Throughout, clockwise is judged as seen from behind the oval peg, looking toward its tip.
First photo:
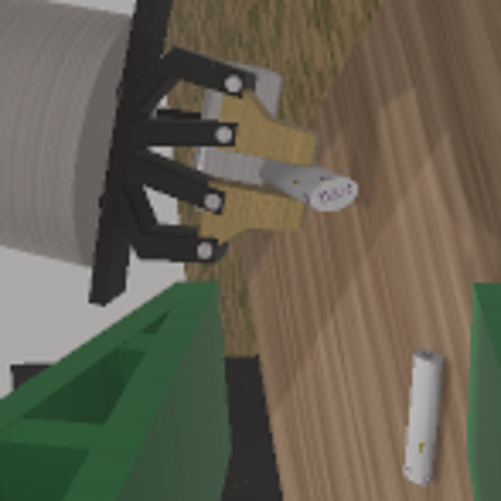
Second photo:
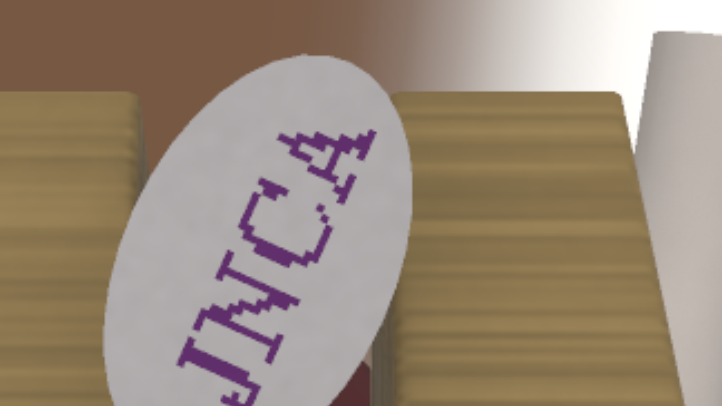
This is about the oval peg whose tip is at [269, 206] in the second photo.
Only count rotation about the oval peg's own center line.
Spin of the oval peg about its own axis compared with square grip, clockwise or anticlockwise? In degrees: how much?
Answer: 24 degrees clockwise
